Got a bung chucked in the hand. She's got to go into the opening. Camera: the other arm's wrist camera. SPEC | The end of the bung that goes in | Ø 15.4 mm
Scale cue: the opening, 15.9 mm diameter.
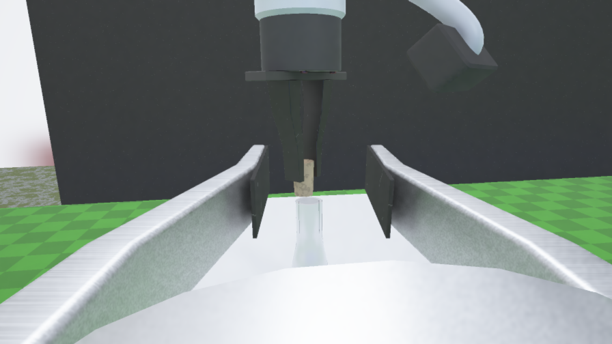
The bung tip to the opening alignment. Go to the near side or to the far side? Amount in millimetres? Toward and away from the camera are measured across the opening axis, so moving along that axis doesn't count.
Unclear from this view: somewhere between 11 mm to the near side and 1 mm to the far side. I'd look again from closer, or from another side.

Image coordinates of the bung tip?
(303, 194)

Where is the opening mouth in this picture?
(308, 200)

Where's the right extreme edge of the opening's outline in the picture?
(319, 200)

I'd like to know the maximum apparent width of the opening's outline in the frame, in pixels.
21

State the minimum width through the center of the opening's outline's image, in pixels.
6

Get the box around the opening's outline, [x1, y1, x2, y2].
[298, 197, 319, 204]

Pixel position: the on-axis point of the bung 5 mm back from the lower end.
(303, 188)

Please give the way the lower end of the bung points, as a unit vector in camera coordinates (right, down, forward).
[0.02, 0.97, 0.23]

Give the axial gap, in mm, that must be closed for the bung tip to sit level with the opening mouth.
4 mm

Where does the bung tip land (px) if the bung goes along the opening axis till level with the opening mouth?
(303, 199)

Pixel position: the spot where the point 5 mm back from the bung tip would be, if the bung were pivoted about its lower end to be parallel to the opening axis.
(303, 188)
